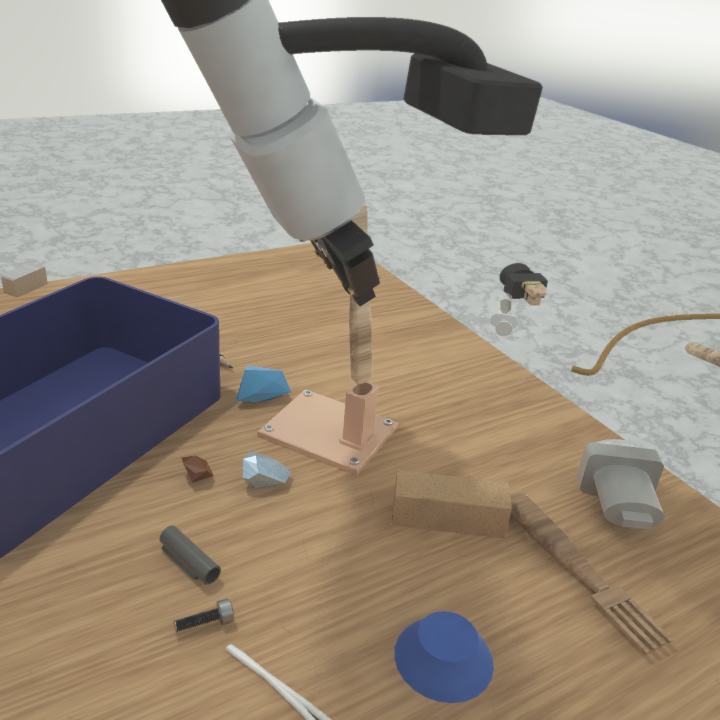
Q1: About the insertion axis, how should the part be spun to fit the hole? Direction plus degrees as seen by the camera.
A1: CCW 30°
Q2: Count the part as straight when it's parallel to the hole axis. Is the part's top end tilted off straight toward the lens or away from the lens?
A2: Away from the lens, 2 degrees.
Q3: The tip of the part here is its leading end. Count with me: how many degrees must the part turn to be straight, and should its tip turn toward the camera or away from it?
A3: 2 degrees, away from the camera.
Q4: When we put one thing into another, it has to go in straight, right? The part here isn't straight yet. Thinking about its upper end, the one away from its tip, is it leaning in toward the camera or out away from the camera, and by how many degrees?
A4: Out away from the camera, 2 degrees.
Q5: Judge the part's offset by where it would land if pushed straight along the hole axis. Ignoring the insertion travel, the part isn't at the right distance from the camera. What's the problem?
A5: It's too close to the camera.
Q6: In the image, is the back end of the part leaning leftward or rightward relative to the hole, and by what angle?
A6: Leftward, 6°
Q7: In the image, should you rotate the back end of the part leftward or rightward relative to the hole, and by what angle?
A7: Rightward, 6°
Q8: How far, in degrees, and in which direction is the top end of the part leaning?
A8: 6° to the left
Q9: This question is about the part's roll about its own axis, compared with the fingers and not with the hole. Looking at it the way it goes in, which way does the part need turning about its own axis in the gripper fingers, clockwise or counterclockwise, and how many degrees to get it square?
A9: 10° clockwise
